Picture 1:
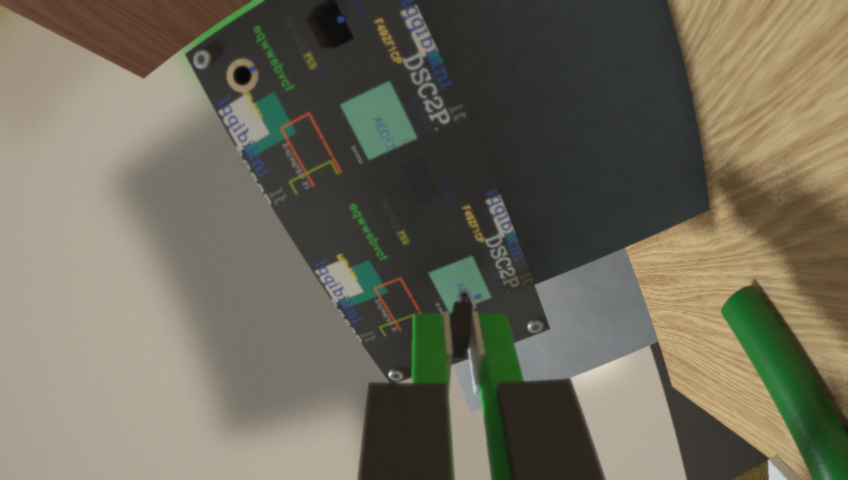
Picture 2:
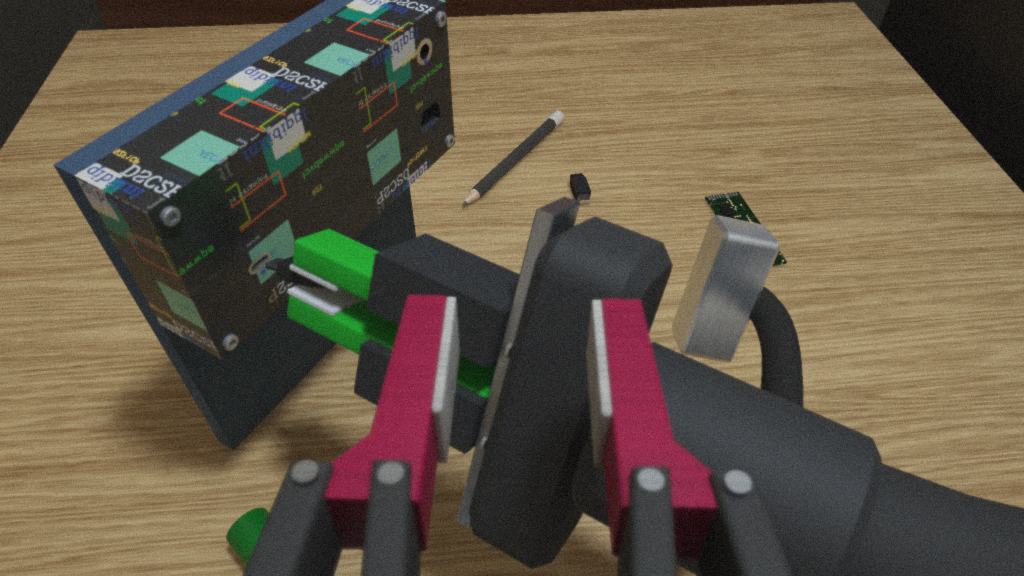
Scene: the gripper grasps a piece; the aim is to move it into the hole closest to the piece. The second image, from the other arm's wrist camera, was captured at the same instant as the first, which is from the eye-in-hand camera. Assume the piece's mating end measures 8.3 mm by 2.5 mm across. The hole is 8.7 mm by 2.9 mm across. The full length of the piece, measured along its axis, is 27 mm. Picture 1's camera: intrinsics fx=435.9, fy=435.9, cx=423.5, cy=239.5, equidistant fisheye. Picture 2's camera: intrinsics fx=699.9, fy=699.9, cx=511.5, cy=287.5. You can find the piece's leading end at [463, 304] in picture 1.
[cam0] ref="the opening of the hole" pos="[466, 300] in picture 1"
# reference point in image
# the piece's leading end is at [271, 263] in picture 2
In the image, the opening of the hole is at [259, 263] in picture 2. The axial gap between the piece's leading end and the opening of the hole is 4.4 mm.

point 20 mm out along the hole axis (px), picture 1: [471, 334]
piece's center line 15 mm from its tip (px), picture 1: [460, 326]
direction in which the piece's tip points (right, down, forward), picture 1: [0.15, -0.38, 0.91]
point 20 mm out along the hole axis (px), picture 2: [300, 283]
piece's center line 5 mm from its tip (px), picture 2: [282, 265]
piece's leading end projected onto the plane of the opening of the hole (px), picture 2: [262, 258]
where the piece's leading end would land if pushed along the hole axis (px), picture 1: [462, 297]
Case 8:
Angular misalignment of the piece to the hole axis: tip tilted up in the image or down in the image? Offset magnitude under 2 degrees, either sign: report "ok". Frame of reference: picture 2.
down
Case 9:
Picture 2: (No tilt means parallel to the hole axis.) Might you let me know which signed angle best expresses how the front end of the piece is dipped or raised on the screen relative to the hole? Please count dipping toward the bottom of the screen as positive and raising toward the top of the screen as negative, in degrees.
+11°
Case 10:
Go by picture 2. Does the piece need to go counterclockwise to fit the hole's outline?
Yes
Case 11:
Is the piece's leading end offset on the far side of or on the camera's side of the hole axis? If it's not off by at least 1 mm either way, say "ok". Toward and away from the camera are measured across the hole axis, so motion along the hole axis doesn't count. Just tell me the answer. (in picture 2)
ok
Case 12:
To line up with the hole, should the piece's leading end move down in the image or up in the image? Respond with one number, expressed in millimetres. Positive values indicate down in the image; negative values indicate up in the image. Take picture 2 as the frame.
2.0
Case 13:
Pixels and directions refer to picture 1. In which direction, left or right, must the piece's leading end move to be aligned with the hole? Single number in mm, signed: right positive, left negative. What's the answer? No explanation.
1.2
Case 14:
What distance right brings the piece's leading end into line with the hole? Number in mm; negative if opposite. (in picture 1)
1.2
